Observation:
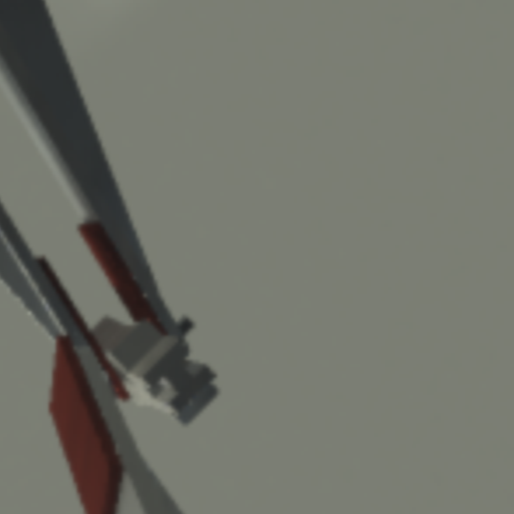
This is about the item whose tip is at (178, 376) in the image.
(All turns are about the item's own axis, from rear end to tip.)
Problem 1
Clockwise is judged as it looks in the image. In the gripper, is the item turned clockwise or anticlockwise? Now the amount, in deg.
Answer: Anticlockwise, 13.5 degrees
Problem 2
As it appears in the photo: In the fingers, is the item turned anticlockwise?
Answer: Yes
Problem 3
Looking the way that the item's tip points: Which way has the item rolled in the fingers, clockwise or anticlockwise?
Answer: Clockwise
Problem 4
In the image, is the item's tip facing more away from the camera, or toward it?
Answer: Toward
